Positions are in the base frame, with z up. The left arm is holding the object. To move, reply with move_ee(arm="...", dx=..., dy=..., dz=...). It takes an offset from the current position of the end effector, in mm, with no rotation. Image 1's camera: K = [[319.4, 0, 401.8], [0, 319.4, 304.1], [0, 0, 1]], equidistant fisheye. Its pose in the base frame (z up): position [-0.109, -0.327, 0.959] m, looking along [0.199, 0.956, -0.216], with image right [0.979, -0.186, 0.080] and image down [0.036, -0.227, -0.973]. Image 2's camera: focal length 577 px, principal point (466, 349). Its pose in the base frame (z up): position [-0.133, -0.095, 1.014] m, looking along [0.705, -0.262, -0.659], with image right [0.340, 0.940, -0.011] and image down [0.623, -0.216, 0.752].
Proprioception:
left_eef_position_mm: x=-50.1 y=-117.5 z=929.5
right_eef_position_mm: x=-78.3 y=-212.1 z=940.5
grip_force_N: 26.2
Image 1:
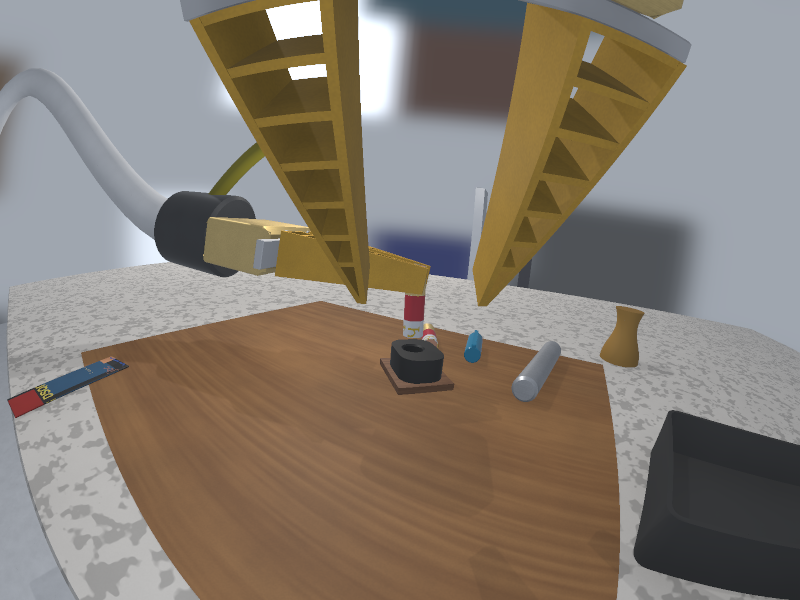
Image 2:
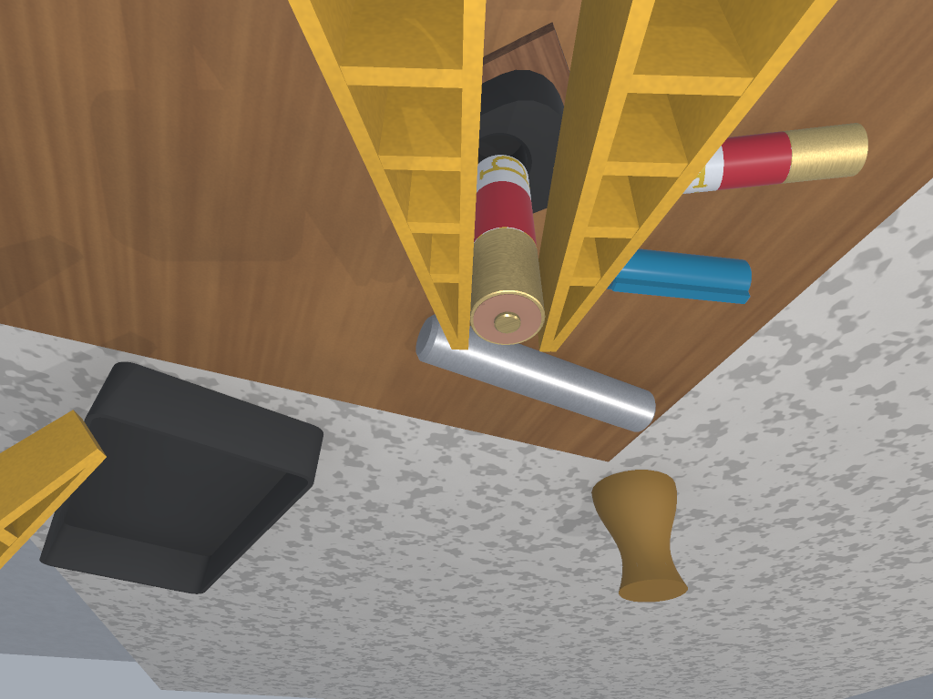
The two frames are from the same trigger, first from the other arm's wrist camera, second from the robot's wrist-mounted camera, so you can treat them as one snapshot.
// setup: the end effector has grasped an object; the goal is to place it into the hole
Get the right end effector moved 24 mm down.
move_ee(arm="right", dx=0.0, dy=0.0, dz=-24.0)

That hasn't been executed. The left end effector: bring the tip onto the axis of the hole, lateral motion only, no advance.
move_ee(arm="left", dx=1.0, dy=-0.3, dz=0.0)
